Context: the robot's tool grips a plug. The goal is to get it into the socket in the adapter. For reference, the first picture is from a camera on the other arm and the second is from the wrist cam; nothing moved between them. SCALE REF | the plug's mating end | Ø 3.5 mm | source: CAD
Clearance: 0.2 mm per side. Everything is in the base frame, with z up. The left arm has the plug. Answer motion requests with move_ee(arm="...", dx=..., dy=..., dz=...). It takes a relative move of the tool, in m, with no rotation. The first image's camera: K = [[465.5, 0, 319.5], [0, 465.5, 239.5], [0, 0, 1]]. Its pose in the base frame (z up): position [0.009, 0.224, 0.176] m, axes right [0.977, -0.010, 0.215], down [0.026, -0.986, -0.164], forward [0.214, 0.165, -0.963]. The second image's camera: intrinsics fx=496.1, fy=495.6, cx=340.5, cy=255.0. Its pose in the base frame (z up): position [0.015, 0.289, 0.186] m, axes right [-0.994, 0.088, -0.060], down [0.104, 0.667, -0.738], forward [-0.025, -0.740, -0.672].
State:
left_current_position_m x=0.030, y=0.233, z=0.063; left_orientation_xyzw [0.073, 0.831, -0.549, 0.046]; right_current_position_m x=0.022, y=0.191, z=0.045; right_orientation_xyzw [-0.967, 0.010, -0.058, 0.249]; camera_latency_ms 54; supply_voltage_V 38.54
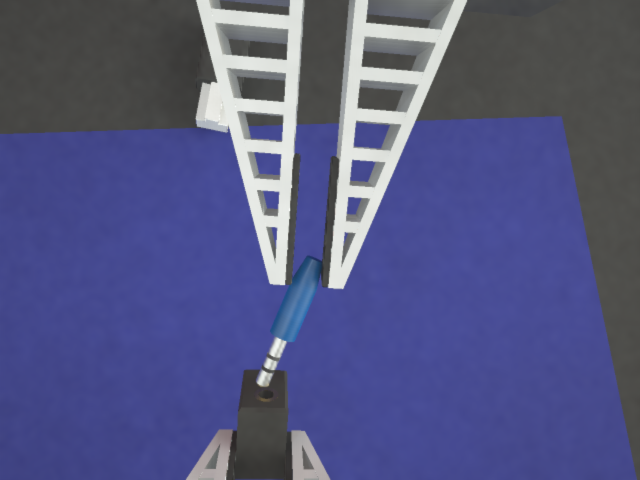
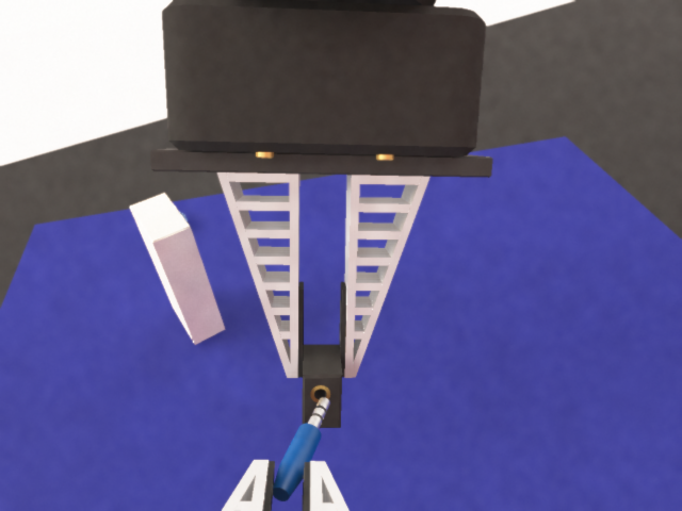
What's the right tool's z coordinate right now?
0.045

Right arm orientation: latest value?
[-0.967, 0.010, -0.058, 0.249]
